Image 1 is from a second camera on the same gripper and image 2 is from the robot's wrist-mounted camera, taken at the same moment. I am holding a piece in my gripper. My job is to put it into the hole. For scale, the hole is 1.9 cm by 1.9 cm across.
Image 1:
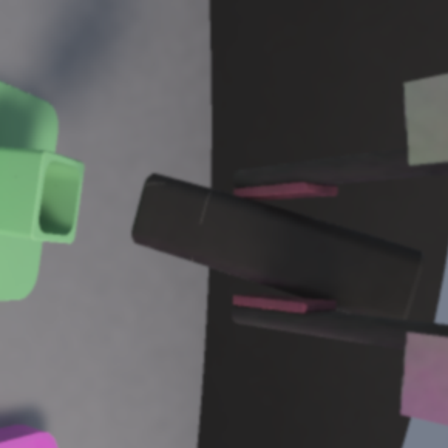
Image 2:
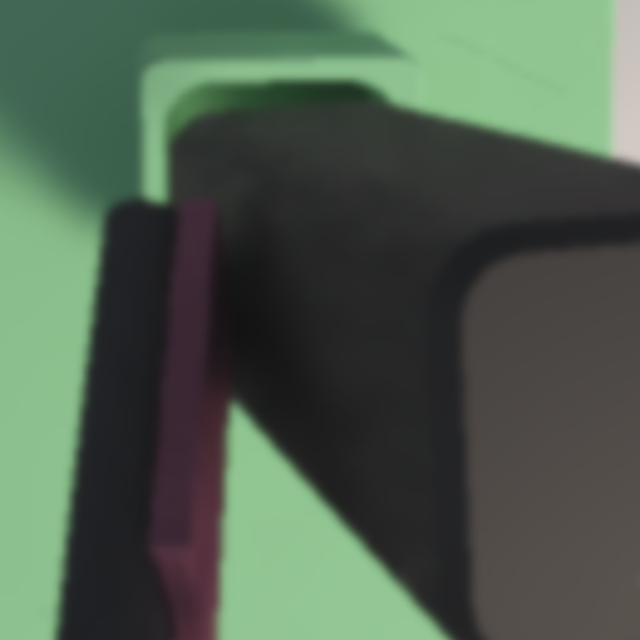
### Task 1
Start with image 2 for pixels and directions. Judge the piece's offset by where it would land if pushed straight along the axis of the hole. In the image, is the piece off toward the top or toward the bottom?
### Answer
Top

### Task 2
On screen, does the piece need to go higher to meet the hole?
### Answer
No

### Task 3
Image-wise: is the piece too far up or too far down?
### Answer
Too far up

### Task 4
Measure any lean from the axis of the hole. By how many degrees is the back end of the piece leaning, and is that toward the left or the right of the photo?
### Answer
8°, toward the right.

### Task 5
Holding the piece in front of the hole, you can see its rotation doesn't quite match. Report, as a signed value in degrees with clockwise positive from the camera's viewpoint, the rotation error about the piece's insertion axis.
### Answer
-2 degrees

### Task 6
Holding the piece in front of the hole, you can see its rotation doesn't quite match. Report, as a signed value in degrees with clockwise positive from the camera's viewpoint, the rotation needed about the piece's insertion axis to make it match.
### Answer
+2 degrees

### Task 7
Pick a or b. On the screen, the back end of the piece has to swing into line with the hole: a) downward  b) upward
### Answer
a

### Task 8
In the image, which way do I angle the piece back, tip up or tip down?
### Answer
Tip up
